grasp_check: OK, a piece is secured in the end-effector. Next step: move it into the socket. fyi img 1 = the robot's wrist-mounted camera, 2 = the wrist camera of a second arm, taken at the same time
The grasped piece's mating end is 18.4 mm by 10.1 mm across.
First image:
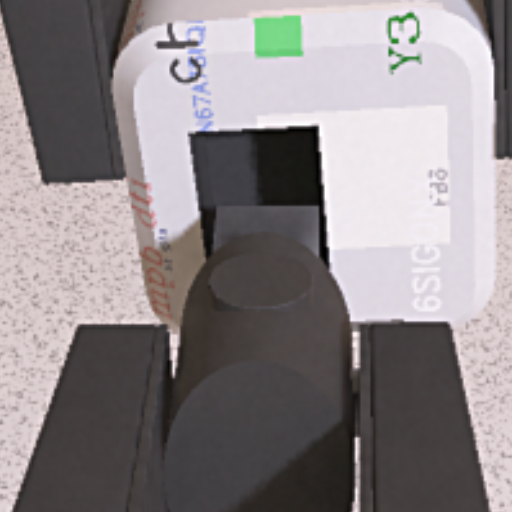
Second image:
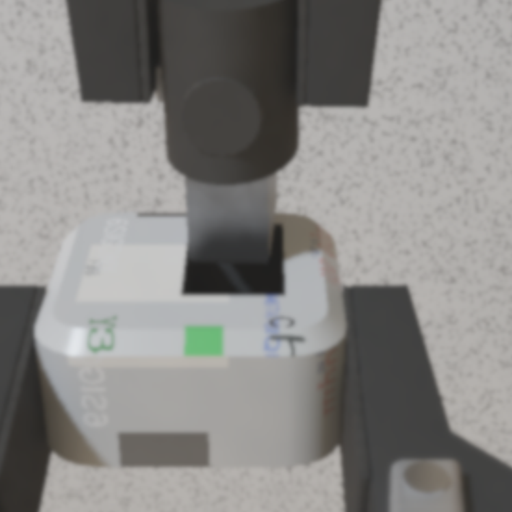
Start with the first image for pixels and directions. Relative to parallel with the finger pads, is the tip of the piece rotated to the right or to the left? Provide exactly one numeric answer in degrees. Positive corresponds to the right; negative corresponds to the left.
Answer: -0.6
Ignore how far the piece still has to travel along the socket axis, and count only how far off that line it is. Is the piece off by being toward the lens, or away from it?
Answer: Away from the lens, 6.7 mm.
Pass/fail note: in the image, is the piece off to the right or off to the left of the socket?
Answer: Off to the right
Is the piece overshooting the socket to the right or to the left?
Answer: right
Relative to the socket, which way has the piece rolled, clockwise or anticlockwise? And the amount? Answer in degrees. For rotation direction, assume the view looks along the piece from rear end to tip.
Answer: Clockwise, 4.1°
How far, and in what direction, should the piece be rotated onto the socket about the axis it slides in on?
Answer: 4.1 degrees counterclockwise
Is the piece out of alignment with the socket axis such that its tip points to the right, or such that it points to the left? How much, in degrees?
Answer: Left, 0.6°
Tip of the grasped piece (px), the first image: (270, 279)
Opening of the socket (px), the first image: (263, 221)
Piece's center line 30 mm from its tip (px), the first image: (261, 463)
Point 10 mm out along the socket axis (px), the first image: (259, 276)
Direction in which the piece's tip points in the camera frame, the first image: [-0.01, -0.62, 0.78]
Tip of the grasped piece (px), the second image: (235, 233)
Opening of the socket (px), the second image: (234, 257)
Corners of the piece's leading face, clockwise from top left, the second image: (206, 206), (275, 207), (267, 263), (191, 262)
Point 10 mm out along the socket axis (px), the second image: (233, 184)
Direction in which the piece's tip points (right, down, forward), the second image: [0.01, 0.84, 0.54]
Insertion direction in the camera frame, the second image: [0.00, 0.85, 0.53]
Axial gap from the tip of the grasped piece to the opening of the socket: 0.3 mm
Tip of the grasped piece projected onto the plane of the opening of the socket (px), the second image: (235, 235)
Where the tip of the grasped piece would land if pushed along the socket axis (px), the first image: (270, 277)
